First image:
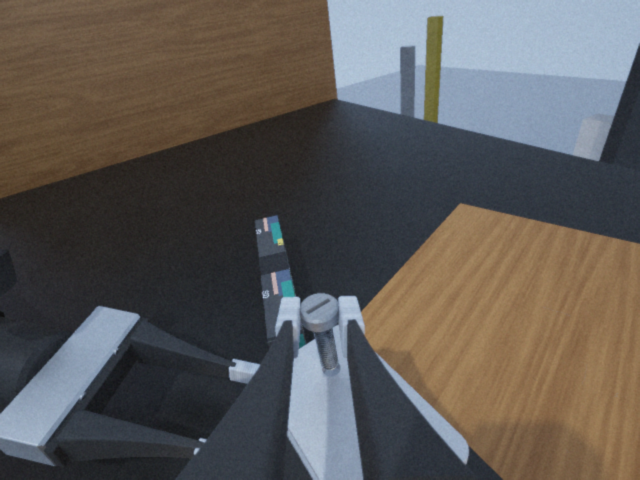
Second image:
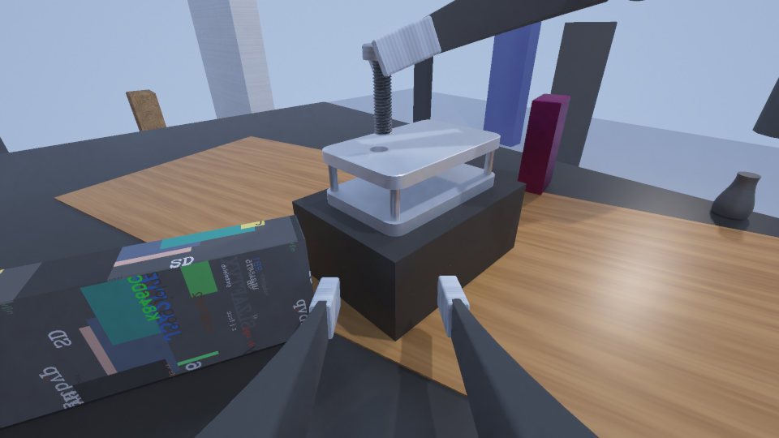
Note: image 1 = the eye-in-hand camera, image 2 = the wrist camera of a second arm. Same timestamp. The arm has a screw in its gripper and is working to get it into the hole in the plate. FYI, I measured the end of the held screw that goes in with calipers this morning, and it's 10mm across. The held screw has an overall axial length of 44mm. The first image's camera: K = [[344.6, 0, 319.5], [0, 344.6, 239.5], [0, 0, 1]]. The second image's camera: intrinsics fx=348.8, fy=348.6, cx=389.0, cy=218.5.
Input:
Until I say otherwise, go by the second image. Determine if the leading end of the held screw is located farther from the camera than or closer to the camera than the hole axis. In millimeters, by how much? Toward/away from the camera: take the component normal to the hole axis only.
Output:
1 mm farther
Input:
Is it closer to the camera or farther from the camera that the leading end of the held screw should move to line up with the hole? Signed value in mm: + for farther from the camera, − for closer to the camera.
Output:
-1
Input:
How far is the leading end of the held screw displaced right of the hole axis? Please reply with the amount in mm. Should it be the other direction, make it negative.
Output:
3
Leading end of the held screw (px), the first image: (329, 362)
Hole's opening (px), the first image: (331, 368)
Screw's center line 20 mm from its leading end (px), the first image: (324, 339)
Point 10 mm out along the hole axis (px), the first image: (329, 357)
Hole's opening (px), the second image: (378, 149)
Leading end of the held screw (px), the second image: (383, 133)
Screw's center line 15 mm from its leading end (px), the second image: (382, 104)
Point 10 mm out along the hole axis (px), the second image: (378, 131)
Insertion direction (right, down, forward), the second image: [0.01, 0.87, 0.49]
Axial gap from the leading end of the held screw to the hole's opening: 9 mm
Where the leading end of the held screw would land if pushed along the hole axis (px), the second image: (383, 148)
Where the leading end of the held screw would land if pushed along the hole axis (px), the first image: (331, 372)
